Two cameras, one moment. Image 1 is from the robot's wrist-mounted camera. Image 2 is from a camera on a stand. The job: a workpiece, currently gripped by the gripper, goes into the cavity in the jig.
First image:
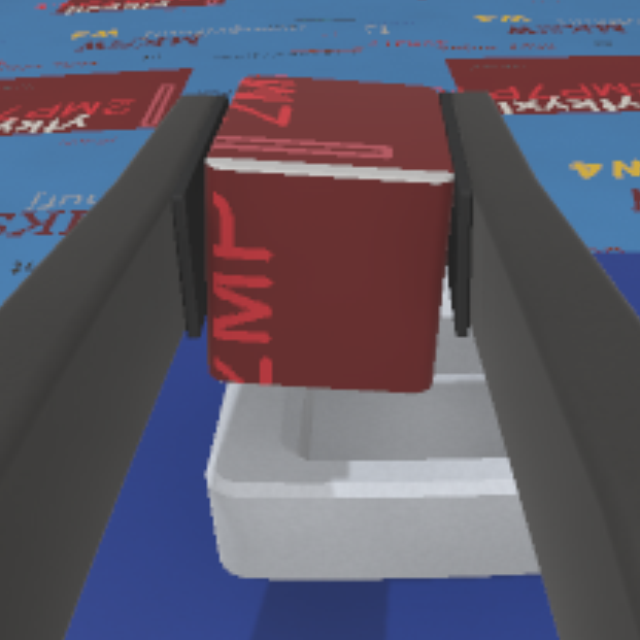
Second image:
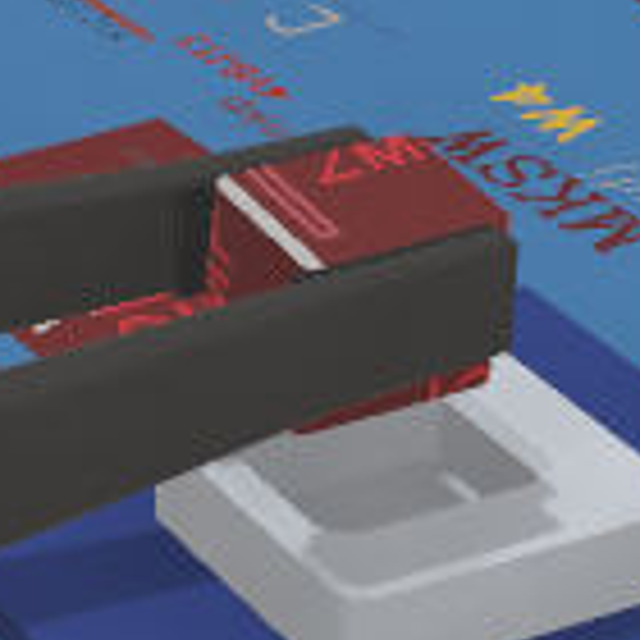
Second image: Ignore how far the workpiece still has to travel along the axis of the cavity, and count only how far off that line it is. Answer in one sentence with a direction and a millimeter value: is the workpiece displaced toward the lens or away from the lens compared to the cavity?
It is displaced 7.7 mm away from the lens.
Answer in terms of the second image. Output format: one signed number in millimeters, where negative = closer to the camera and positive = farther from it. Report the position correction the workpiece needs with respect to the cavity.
-7.7
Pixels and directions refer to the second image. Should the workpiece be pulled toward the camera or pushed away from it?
pulled
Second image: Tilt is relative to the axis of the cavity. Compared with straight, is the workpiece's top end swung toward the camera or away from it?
The top end is swung toward the camera.
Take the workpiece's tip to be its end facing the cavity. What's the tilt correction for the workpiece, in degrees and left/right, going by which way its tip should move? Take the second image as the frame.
3° right
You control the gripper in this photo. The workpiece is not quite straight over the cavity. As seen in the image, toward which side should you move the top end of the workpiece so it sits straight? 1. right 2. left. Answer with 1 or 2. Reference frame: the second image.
2
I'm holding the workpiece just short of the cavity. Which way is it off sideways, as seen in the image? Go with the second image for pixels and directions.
Left.
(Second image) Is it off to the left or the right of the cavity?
left
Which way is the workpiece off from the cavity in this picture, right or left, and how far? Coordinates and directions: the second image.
Left, 6.8 mm
